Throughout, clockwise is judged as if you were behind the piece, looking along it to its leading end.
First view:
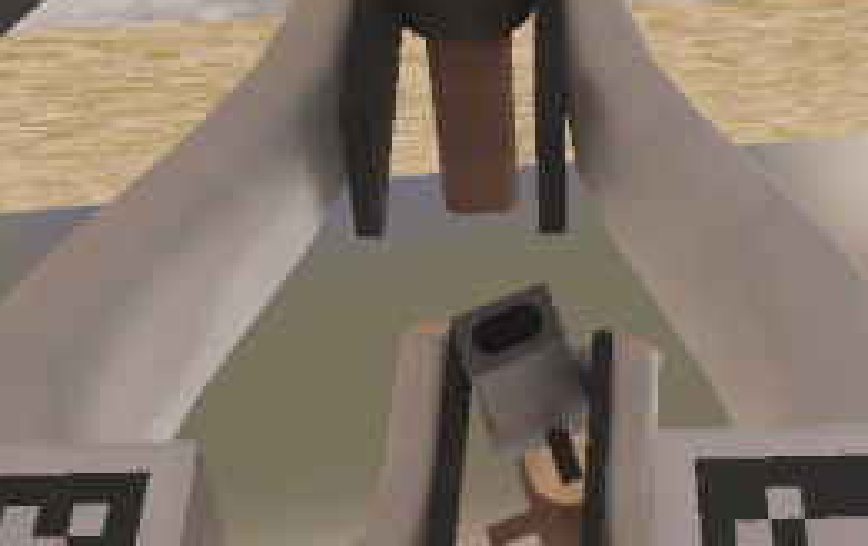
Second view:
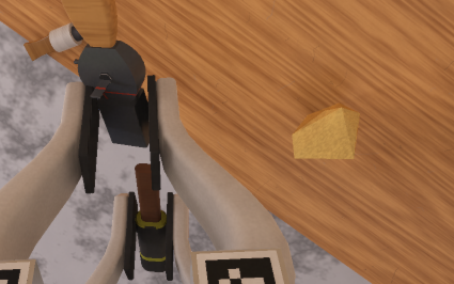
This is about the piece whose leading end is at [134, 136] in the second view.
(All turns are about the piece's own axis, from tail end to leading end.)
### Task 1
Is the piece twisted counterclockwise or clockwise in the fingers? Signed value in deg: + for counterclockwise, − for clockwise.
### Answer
-23
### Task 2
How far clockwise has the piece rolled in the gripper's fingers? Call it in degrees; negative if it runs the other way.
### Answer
+23
